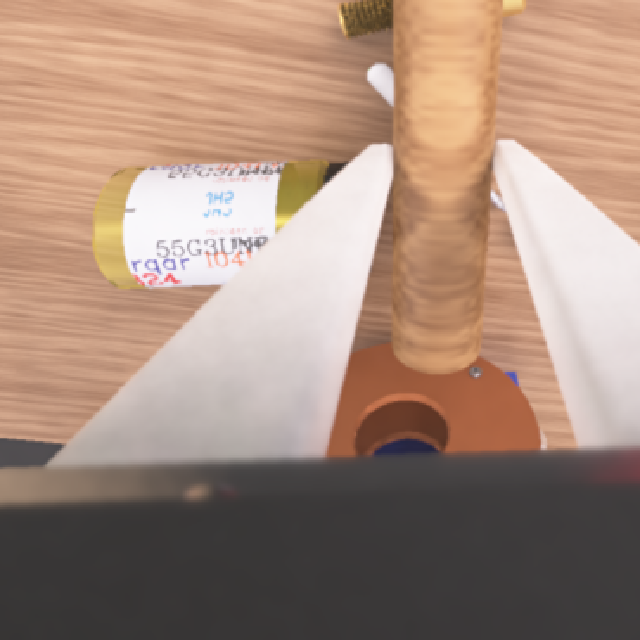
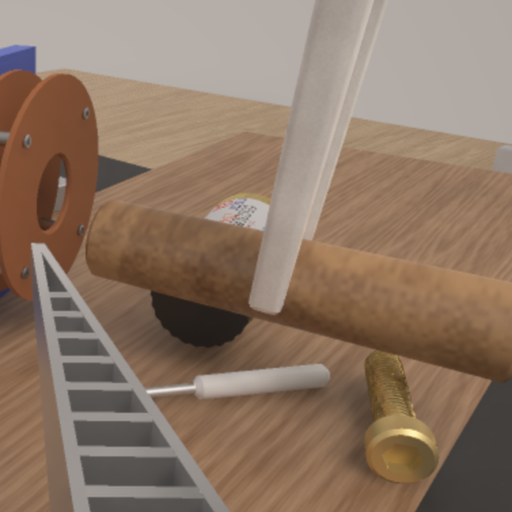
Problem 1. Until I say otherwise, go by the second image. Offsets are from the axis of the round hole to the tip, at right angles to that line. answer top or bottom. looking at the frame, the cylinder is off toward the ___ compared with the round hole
bottom
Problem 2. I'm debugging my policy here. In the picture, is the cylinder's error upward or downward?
Downward
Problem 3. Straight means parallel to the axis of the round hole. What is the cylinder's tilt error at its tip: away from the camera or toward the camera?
The tip is off by 3° away from the camera.
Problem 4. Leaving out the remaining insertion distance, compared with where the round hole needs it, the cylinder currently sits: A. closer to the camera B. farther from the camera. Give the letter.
A
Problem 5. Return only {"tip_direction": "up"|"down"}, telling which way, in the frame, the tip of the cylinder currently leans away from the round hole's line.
{"tip_direction": "up"}
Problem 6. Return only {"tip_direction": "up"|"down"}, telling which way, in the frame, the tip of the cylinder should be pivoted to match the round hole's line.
{"tip_direction": "down"}
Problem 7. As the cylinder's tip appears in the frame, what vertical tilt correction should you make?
Tip tilted down
